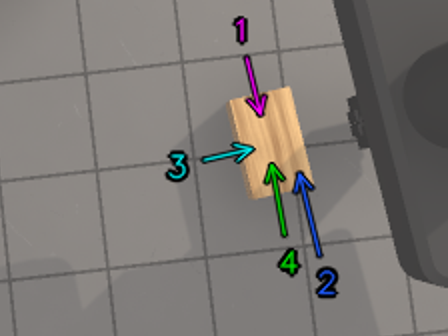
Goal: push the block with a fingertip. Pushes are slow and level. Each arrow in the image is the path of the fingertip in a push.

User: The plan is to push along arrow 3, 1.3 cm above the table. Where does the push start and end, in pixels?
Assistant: From [203, 160] to [251, 149]

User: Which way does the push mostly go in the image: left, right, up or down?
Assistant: right

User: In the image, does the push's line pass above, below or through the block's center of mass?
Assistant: Through it

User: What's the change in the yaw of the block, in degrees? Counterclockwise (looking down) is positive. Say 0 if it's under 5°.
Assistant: 0
